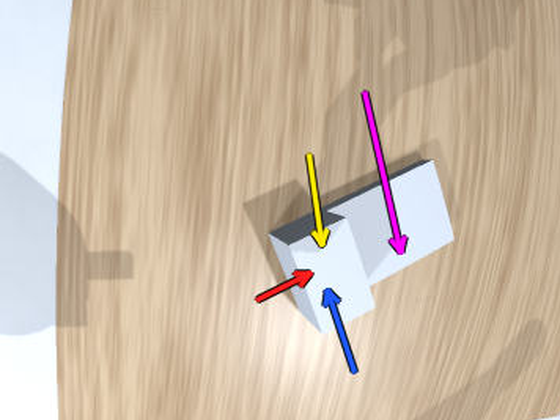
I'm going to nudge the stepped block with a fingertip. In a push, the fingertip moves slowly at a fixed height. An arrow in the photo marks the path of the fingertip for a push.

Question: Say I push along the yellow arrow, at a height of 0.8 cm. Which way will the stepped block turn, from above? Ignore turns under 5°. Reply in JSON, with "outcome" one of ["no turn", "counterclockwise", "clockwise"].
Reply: {"outcome": "counterclockwise"}
